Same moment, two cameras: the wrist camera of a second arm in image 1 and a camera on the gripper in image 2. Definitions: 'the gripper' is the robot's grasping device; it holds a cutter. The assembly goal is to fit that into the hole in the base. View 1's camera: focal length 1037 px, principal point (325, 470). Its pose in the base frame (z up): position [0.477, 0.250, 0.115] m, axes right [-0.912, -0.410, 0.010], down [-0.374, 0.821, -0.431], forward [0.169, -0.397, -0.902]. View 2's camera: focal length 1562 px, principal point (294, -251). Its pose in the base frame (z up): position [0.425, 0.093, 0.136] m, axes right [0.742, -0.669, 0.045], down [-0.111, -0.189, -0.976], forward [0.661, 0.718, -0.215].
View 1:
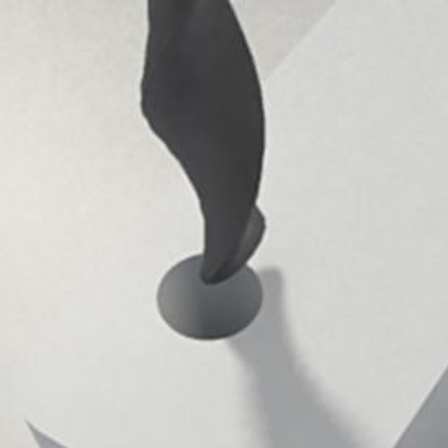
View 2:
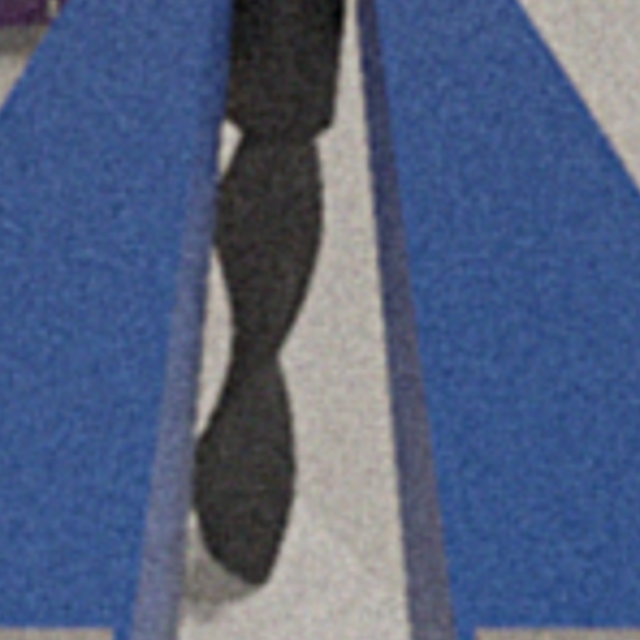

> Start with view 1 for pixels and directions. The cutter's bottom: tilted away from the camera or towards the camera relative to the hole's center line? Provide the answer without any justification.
towards

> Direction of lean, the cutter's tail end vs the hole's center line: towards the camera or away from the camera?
away

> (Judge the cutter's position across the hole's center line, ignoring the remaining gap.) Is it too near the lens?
No

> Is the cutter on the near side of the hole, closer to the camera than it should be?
No

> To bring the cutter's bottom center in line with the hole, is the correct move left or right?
left

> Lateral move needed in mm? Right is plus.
-3.1 mm

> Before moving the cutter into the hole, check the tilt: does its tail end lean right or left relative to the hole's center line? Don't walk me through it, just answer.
left

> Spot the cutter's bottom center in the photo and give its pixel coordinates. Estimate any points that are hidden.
(233, 247)

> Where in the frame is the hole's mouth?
(209, 295)

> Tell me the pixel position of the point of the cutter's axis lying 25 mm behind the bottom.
(192, 55)

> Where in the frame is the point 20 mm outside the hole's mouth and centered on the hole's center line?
(189, 166)

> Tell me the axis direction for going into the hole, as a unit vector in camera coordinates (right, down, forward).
[-0.01, 0.43, 0.90]

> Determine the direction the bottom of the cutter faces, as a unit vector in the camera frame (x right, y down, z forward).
[0.06, 0.45, 0.89]

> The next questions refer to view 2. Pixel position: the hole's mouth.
(216, 561)

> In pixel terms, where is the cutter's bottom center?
(233, 551)

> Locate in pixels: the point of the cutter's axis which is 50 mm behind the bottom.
(282, 69)

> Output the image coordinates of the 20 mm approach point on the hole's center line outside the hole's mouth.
(223, 386)

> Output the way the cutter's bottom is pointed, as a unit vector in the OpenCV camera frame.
[-0.10, 0.98, 0.16]

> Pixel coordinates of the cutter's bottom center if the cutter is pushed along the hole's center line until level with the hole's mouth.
(232, 589)

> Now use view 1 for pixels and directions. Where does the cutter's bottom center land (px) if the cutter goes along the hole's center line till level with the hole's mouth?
(236, 272)
